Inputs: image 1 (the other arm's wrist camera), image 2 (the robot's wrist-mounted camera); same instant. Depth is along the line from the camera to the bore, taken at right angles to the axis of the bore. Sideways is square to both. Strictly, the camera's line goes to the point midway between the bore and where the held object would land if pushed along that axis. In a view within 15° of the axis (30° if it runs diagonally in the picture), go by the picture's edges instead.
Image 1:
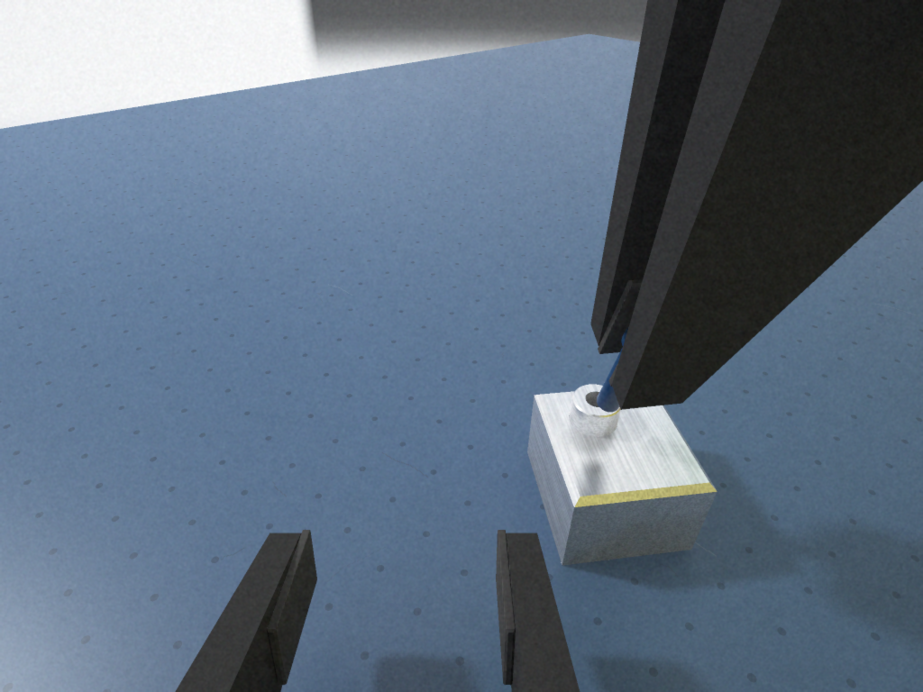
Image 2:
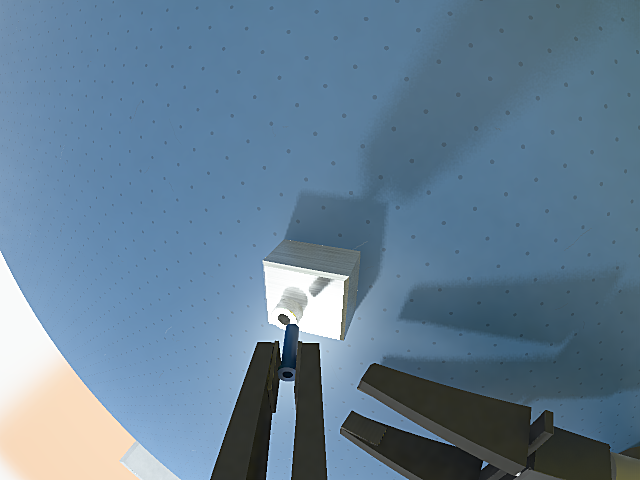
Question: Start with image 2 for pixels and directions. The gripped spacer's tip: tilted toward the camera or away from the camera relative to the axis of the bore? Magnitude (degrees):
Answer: Away, 9 degrees

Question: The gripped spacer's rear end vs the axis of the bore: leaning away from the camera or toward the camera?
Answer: Toward

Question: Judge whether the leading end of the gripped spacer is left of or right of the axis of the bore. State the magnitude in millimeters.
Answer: Right, 5.8 mm

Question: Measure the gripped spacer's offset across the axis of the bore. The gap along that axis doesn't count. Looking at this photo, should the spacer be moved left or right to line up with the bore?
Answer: It should be moved left.
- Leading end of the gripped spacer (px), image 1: (608, 401)
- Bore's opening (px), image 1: (597, 399)
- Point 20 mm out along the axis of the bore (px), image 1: (608, 343)
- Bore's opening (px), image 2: (283, 319)
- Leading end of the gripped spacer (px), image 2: (292, 328)
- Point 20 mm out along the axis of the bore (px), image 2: (266, 345)
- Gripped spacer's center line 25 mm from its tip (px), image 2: (288, 367)
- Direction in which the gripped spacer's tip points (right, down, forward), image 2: [0.00, -0.41, 0.91]
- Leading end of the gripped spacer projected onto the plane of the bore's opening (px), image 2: (296, 322)
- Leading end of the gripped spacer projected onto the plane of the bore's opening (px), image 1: (605, 415)

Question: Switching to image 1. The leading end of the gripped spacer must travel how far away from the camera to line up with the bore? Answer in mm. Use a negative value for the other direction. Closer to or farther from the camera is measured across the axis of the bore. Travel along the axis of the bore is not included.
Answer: 5.8

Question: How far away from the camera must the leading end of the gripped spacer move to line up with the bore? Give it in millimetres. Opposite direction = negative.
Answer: 5.8

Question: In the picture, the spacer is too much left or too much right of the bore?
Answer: Too much right

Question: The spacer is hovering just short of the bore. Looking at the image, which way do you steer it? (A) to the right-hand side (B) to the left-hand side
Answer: B
